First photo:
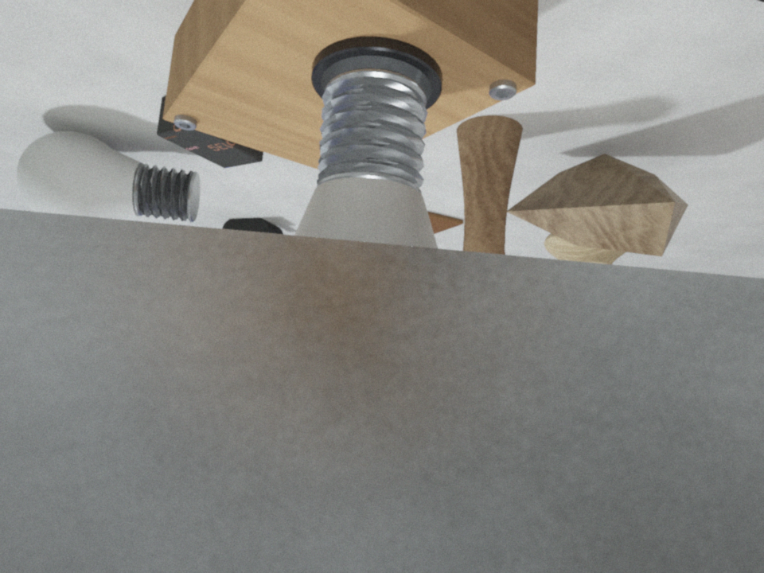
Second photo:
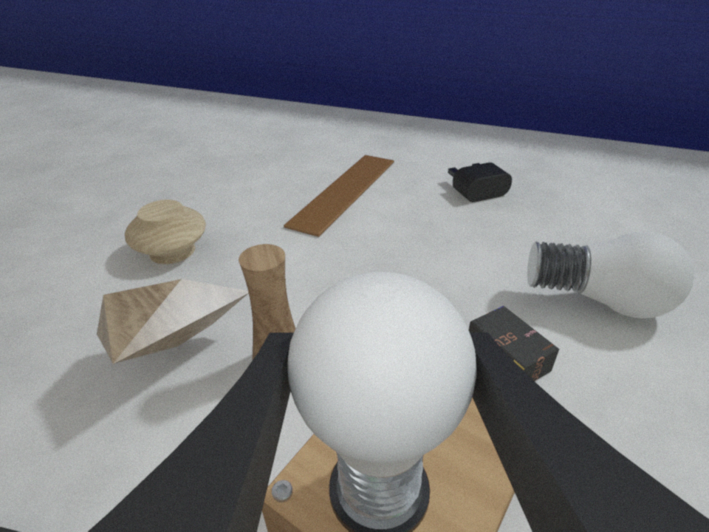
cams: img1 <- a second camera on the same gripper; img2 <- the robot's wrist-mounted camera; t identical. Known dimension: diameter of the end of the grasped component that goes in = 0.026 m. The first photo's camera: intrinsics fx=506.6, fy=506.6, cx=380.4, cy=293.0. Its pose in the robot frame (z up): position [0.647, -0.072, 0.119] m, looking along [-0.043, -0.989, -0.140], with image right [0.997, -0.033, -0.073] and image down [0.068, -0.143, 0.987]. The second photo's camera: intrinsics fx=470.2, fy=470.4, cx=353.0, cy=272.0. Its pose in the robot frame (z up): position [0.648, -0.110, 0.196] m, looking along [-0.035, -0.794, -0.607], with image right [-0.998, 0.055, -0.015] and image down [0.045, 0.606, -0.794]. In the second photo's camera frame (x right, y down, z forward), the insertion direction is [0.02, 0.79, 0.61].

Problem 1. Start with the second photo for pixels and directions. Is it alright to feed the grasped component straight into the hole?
Yes. It's lined up and straight, so push it straight in.

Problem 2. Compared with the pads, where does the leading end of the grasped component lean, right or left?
right
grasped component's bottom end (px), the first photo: (375,95)
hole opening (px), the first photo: (376,89)
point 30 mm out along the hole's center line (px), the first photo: (366,207)
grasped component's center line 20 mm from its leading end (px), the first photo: (370,173)
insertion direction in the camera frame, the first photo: [0.07, -0.99, 0.14]
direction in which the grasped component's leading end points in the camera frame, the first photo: [0.06, -0.99, 0.14]
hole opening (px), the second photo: (379,484)
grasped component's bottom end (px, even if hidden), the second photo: (379,481)
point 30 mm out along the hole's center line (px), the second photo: (381,428)
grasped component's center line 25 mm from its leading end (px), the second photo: (380,434)
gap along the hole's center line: 2 mm
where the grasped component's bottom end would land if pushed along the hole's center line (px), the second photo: (379,484)
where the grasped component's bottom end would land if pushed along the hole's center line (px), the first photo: (376,89)

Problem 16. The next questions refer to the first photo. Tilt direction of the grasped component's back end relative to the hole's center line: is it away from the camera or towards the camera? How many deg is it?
0 deg
